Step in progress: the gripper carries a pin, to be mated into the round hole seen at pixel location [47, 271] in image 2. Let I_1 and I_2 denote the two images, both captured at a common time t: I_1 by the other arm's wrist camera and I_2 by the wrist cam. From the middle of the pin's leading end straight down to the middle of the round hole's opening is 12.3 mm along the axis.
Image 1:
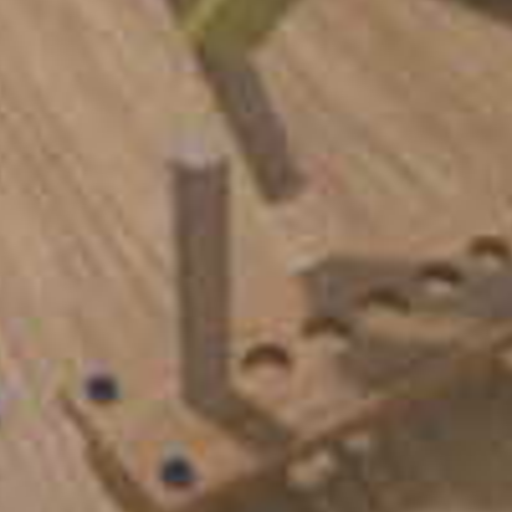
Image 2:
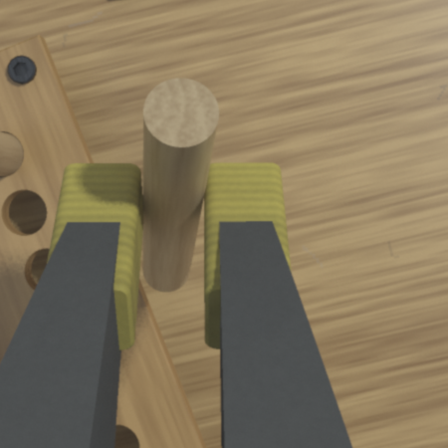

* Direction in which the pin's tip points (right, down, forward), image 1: [0.38, 0.60, 0.70]
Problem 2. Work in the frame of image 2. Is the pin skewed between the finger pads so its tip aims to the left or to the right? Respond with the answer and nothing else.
Left
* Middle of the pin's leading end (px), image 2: x=166, y=269
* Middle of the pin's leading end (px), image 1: x=283, y=188
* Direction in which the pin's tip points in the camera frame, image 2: [-0.08, 0.34, 0.94]
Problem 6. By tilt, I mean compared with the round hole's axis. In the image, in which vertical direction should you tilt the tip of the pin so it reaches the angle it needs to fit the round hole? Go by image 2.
Up
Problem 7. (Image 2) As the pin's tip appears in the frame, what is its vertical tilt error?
Tip tilted down
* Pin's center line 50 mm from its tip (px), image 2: x=175, y=172
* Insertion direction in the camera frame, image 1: [0.02, 0.61, 0.79]
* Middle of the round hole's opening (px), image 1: x=327, y=332
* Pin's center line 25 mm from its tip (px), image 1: x=231, y=77
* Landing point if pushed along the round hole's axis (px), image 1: x=282, y=240
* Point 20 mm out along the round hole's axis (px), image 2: x=20, y=280
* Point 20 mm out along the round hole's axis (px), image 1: x=331, y=244
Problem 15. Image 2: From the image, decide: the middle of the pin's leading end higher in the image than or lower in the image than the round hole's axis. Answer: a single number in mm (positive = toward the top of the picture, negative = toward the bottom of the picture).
1.5
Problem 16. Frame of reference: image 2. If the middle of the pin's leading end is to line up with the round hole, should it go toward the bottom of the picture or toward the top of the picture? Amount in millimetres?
Down, 1.5 mm
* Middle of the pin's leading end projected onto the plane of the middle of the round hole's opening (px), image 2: x=173, y=264
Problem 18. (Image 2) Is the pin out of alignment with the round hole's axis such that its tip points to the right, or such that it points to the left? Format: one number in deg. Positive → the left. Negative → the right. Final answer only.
7
